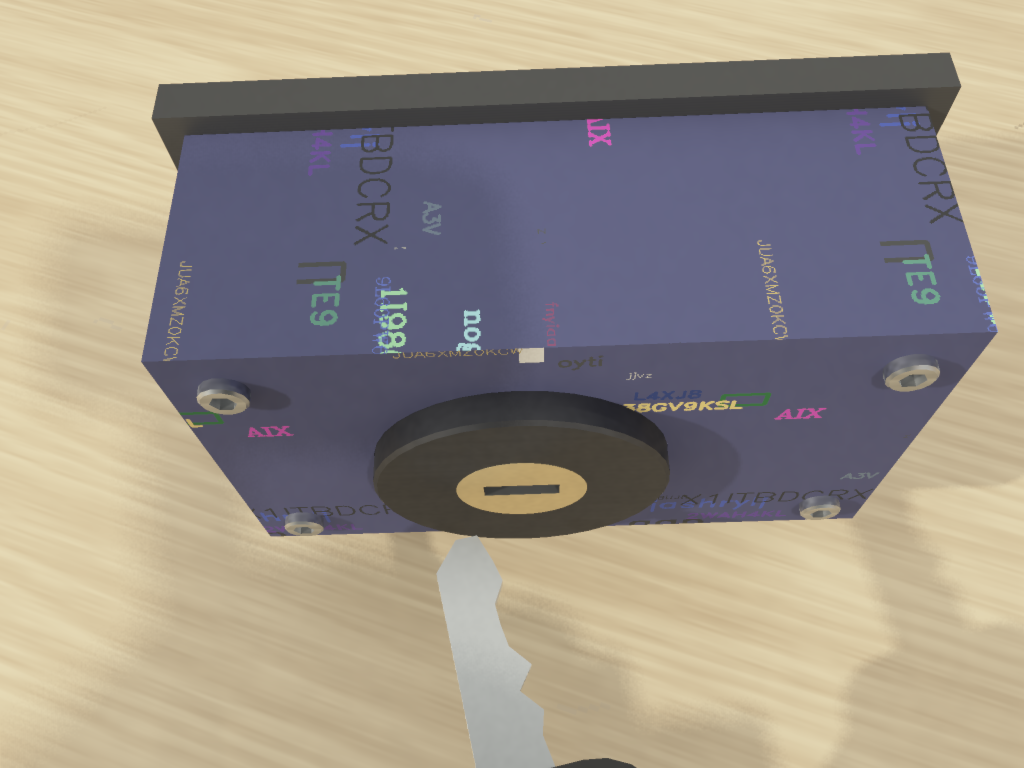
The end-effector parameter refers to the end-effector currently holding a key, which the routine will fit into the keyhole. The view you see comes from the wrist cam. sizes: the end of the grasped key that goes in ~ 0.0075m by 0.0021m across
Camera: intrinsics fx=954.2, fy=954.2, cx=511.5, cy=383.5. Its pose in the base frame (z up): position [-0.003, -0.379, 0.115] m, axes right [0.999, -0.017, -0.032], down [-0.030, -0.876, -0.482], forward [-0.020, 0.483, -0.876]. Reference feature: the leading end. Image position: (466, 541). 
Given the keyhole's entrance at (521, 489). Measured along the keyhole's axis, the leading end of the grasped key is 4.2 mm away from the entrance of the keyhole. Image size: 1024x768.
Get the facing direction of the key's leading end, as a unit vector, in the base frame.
[-0.21, 0.98, 0.03]

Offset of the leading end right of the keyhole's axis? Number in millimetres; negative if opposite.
-6

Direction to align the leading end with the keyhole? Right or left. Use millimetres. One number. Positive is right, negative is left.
6

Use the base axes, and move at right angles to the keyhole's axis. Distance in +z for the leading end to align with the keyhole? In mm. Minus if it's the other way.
3

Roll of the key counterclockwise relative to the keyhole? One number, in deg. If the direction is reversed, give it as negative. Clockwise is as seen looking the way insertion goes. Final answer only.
-4

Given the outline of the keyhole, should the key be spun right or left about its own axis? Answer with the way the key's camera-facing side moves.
Left

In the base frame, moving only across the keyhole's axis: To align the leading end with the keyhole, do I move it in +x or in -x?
+x

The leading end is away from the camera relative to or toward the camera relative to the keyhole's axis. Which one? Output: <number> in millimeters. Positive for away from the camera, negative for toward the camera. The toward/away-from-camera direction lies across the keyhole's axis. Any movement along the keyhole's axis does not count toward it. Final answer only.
3

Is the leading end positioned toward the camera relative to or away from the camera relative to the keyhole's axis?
Away

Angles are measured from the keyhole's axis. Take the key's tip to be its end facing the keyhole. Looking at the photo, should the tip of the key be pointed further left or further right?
It should be pointed further right.

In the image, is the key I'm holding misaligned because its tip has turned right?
No

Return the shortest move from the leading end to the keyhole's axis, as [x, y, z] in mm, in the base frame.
[5.9, 0.0, 3.1]
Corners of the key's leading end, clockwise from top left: (455, 540), (477, 535), (477, 542), (456, 546)
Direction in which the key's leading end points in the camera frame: [-0.23, -0.86, 0.45]
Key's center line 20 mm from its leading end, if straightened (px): (466, 744)
